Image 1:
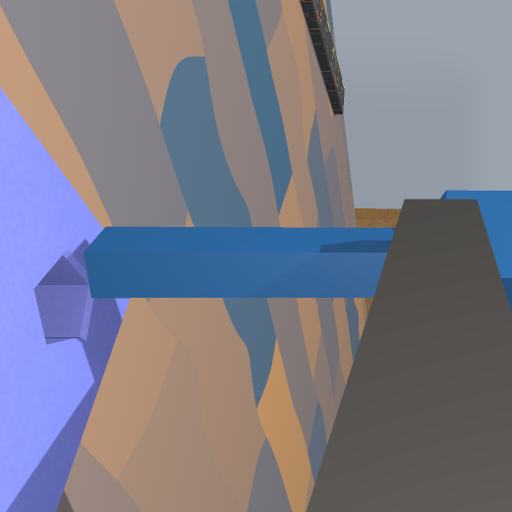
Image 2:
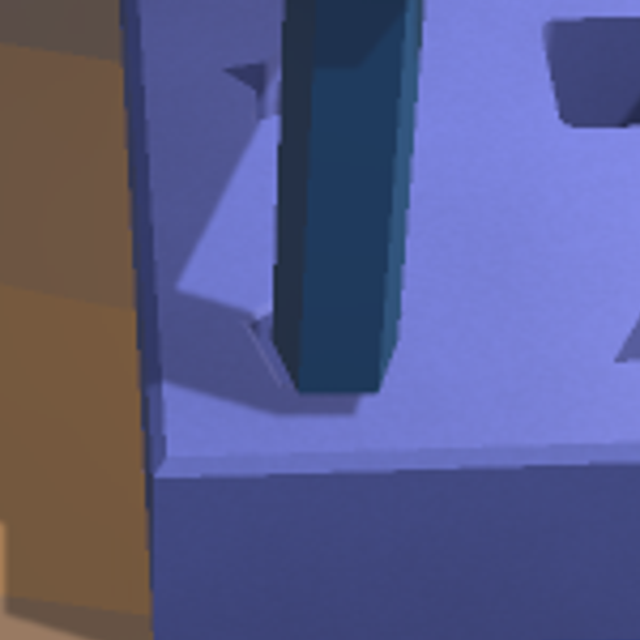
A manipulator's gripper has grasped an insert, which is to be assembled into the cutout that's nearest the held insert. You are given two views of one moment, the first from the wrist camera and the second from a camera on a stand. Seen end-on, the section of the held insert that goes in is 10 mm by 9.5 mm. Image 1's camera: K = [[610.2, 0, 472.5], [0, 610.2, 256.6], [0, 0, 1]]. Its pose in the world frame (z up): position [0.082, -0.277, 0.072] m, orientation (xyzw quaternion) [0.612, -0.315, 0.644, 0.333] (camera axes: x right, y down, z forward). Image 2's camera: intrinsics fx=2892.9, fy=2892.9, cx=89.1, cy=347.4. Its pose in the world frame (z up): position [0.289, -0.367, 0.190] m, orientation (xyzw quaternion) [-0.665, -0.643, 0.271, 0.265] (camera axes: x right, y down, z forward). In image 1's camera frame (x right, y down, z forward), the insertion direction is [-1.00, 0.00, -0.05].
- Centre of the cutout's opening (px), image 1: (67, 302)
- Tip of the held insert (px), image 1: (105, 265)
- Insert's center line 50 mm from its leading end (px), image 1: (475, 265)
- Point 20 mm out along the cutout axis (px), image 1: (224, 301)
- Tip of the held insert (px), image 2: (335, 355)
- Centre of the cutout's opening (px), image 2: (323, 333)
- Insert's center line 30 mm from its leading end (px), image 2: (352, 61)
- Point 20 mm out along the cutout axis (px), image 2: (333, 148)
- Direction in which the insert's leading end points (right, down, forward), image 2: [0.02, 0.70, 0.71]
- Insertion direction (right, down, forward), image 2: [0.02, 0.70, 0.71]
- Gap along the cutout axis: 3 mm
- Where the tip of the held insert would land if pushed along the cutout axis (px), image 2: (334, 382)
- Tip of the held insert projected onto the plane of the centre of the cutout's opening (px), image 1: (80, 265)
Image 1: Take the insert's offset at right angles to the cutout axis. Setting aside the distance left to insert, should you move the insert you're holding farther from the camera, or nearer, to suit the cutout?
Nearer
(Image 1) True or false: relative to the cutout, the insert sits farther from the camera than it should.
True
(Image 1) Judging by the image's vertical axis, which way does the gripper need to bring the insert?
Down
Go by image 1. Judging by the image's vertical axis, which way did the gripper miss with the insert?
Up
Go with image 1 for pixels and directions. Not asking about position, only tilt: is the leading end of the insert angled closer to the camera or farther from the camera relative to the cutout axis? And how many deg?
0 degrees
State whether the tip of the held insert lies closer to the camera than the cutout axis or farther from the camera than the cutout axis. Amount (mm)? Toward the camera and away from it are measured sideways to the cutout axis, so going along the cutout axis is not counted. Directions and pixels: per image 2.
Closer, 5 mm
